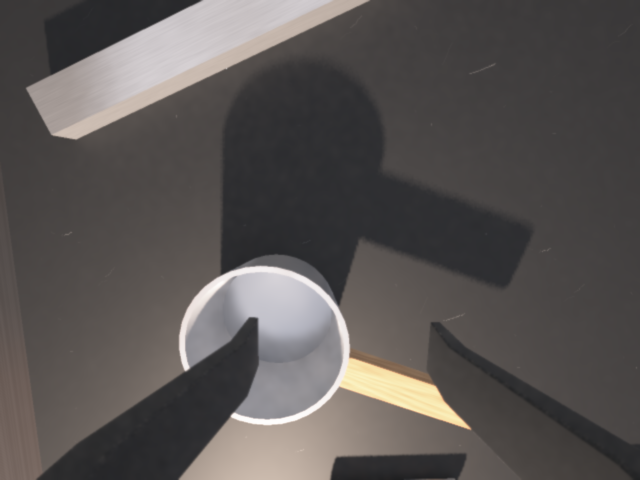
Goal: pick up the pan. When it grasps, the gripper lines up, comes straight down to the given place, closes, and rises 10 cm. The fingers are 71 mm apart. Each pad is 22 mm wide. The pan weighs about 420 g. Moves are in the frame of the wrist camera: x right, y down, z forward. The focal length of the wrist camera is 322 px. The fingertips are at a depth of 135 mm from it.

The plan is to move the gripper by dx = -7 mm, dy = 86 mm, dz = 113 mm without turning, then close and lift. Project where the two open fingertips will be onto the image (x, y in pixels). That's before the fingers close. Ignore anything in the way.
[278, 406] and [370, 409]

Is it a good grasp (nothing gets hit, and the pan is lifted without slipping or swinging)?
No.

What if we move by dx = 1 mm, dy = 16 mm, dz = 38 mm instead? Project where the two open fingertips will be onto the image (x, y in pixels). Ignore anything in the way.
[274, 349] and [407, 352]

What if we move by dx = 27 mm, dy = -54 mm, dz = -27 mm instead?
[324, 207] and [536, 212]

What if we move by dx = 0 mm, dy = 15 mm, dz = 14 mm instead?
[264, 365] and [418, 370]
